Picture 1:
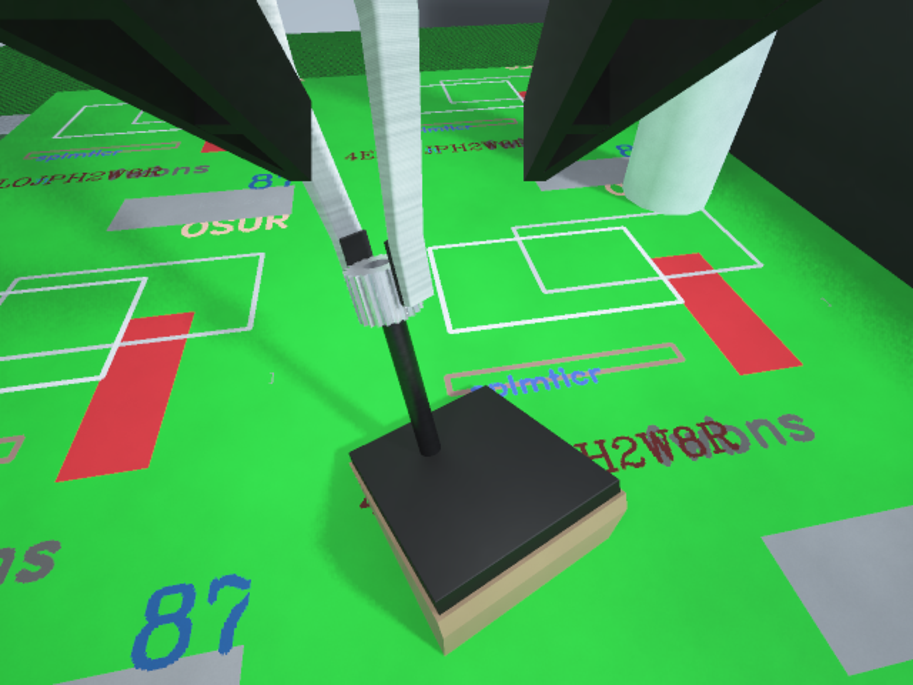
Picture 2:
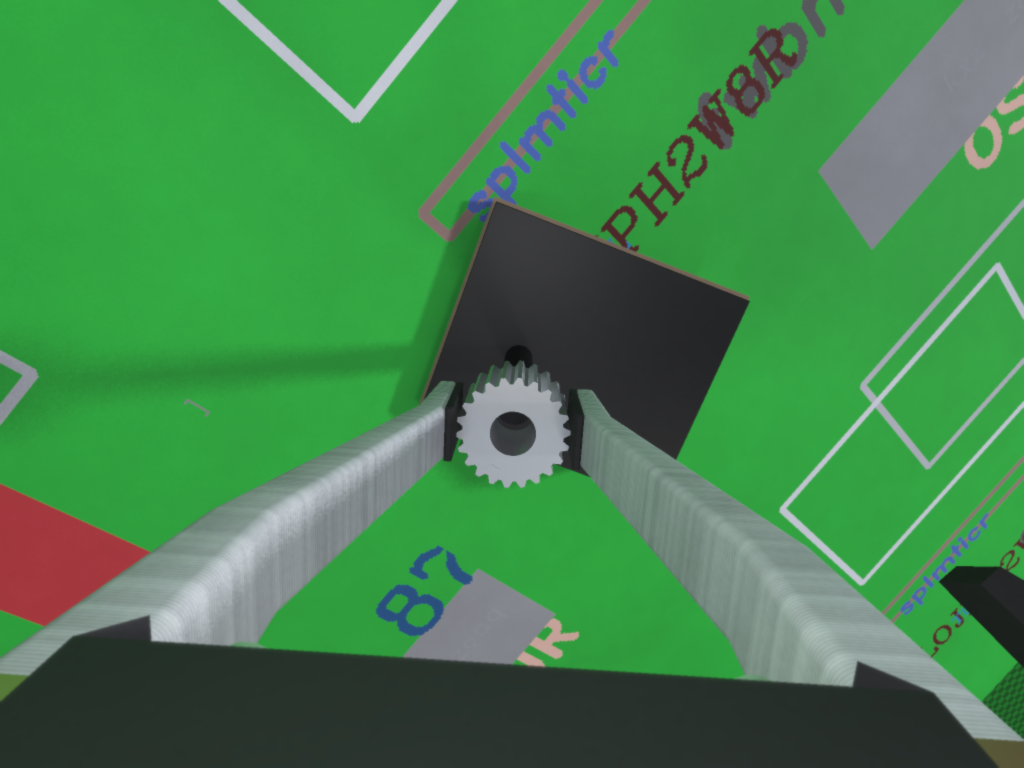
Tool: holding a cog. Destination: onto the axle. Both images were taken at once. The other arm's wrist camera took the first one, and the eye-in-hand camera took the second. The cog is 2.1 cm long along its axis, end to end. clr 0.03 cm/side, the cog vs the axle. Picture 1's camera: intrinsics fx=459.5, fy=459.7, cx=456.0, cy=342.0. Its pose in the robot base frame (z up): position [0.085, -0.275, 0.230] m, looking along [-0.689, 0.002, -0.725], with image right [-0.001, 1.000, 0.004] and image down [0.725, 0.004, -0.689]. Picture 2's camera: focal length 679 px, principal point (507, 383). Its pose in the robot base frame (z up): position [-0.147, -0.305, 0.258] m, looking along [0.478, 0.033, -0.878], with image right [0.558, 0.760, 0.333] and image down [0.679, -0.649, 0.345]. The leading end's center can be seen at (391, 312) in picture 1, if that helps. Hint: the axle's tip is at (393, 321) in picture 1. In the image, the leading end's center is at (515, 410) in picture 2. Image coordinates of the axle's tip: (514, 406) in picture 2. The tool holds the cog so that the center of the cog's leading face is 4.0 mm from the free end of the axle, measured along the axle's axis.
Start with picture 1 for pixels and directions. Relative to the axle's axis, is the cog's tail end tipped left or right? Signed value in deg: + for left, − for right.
0
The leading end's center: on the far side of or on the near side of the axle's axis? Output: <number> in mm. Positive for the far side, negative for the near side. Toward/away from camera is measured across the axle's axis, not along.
-0.2
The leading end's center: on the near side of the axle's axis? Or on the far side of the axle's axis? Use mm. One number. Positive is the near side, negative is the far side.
0.2
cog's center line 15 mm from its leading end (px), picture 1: (381, 277)
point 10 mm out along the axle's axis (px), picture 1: (387, 298)
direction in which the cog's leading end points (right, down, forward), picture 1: [0.20, 0.88, 0.44]
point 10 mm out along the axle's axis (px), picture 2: (513, 416)
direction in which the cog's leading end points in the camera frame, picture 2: [0.04, -0.22, 0.97]
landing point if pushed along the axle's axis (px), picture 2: (515, 406)
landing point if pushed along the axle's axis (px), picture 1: (393, 321)
